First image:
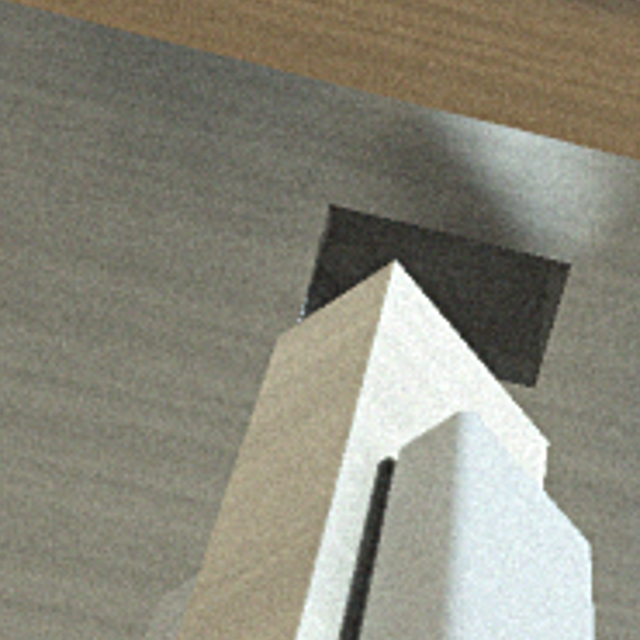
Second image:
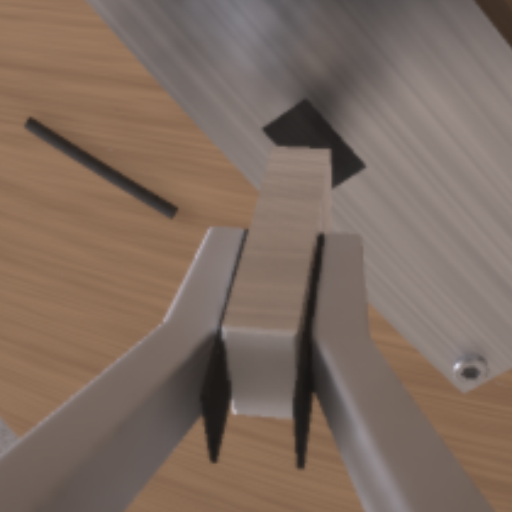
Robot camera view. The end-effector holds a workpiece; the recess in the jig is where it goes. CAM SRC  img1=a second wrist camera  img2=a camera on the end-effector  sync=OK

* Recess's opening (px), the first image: (433, 297)
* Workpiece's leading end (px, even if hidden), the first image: (415, 386)
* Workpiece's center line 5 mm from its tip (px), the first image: (405, 431)
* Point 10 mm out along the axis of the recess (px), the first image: (415, 381)
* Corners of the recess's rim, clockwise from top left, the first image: (329, 203), (571, 263), (534, 388), (296, 331)
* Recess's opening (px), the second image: (314, 148)
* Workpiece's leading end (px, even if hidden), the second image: (303, 187)
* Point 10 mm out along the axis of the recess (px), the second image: (308, 179)
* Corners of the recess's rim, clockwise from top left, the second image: (260, 128), (305, 97), (367, 166), (322, 195)
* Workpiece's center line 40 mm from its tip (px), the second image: (265, 364)
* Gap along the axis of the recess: 12 mm
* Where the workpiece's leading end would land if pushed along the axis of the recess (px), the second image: (310, 150)
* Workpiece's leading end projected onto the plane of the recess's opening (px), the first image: (436, 287)

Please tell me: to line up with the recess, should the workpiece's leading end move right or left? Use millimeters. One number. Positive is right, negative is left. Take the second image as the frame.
1

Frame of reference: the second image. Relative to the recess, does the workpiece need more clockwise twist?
No.

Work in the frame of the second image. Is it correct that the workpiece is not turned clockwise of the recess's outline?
No

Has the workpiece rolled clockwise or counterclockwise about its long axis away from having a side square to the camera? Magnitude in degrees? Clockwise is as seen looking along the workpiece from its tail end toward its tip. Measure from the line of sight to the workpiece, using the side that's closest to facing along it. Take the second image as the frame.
Counterclockwise, 12°

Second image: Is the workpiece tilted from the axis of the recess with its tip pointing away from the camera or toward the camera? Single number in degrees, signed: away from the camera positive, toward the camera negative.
-1

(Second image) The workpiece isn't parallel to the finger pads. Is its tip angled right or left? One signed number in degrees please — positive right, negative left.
1

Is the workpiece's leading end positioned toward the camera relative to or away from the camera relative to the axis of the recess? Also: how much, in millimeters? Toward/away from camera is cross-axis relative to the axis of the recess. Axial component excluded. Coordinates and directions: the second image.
Away, 1 mm
